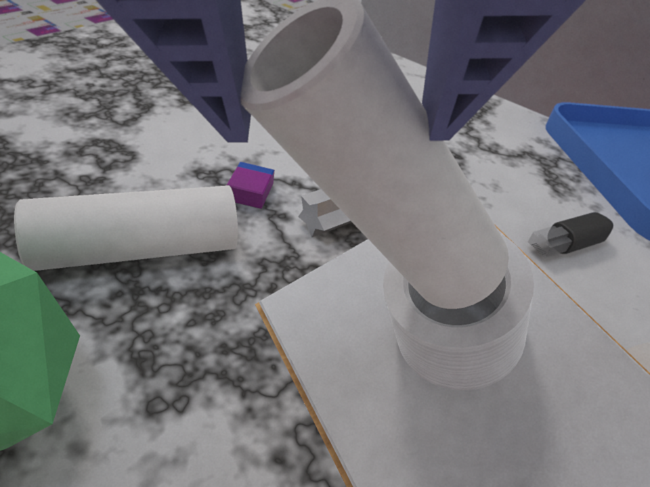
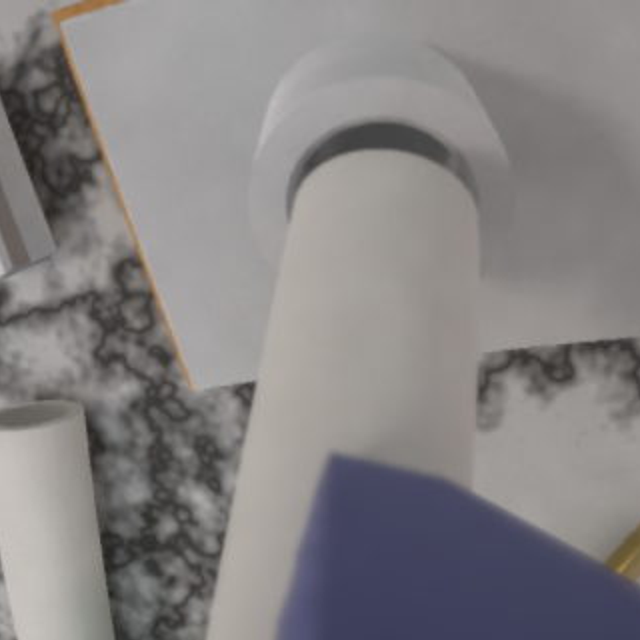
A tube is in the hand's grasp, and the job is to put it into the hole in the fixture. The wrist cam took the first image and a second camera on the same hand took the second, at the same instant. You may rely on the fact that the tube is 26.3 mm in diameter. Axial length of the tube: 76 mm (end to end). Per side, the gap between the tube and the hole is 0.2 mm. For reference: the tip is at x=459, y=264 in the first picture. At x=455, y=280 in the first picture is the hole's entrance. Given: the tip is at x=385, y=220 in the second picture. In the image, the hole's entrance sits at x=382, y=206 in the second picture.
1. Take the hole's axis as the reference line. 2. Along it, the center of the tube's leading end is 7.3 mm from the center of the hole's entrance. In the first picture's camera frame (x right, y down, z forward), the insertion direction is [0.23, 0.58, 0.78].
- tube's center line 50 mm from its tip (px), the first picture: x=368, y=145
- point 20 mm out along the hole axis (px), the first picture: x=452, y=238
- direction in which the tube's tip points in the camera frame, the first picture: [0.54, 0.51, 0.66]
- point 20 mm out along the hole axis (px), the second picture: x=389, y=271
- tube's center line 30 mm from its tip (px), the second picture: x=366, y=396
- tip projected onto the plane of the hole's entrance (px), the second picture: x=383, y=199
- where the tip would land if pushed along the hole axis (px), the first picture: x=459, y=278
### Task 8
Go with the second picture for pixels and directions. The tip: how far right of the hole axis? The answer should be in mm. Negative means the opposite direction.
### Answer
0.2
